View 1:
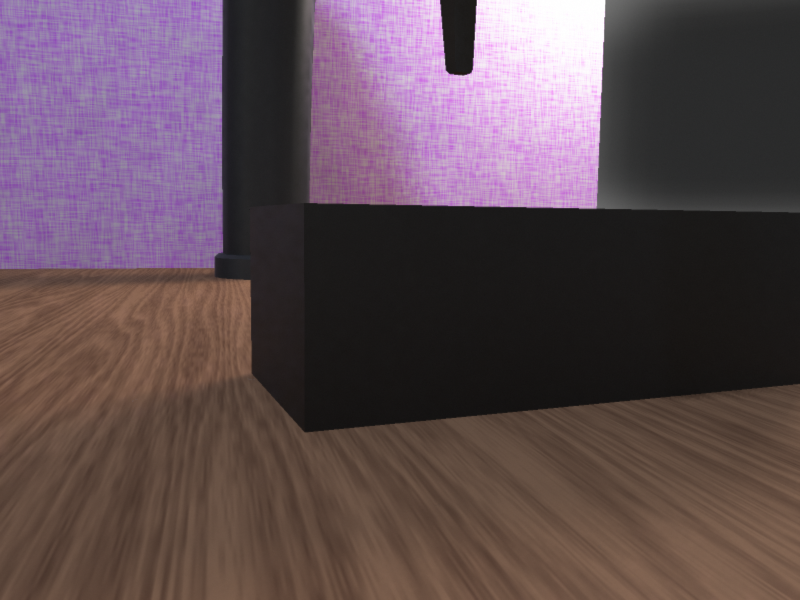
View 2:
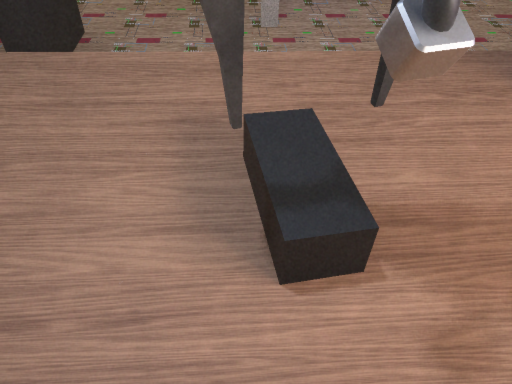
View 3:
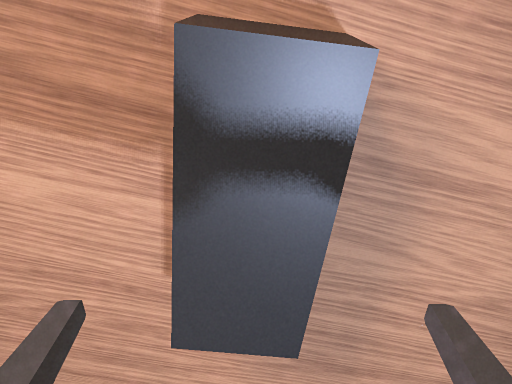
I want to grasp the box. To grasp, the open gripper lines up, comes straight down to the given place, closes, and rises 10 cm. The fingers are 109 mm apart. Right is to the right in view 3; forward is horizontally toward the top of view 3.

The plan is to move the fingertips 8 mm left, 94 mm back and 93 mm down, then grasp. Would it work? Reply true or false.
false

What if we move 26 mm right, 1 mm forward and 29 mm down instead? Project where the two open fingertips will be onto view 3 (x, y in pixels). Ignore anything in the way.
[180, 248] and [463, 251]
